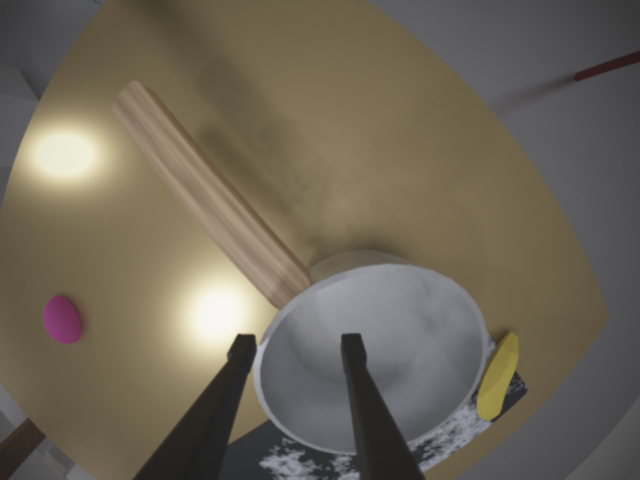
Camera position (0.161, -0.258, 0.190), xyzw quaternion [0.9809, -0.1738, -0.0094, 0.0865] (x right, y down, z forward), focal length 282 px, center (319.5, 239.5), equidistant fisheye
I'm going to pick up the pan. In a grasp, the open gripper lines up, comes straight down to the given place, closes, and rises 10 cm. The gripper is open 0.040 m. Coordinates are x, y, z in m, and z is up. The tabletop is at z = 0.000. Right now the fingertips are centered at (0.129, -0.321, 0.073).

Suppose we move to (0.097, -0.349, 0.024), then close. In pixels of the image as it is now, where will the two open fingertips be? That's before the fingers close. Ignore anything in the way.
(247, 351) and (304, 353)

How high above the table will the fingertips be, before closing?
0.024 m

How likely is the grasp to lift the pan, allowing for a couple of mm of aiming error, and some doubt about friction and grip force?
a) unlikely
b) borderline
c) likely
c
